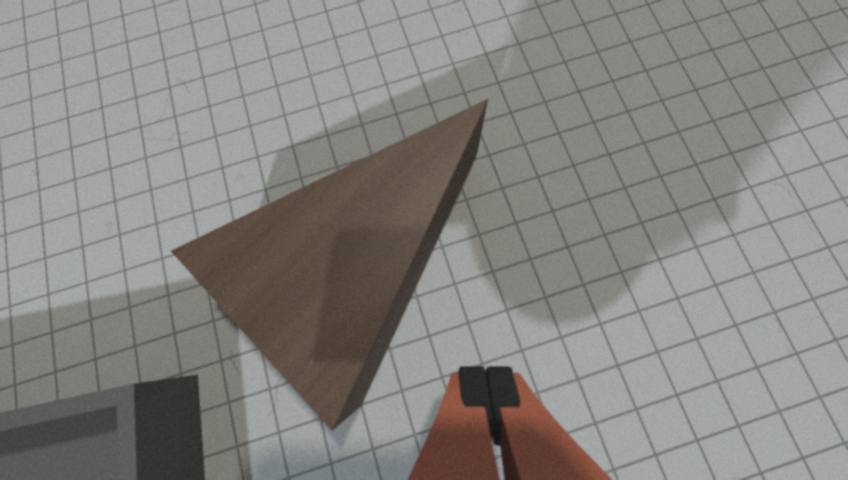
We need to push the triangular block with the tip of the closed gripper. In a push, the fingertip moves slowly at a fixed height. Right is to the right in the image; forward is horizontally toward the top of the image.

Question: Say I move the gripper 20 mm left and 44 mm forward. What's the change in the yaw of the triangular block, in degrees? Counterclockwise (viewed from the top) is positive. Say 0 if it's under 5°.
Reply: 25

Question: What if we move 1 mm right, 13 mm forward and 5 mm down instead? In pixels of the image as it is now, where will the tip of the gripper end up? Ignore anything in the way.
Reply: [483, 321]

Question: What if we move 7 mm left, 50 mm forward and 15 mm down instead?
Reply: [450, 190]

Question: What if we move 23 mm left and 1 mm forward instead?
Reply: [384, 375]
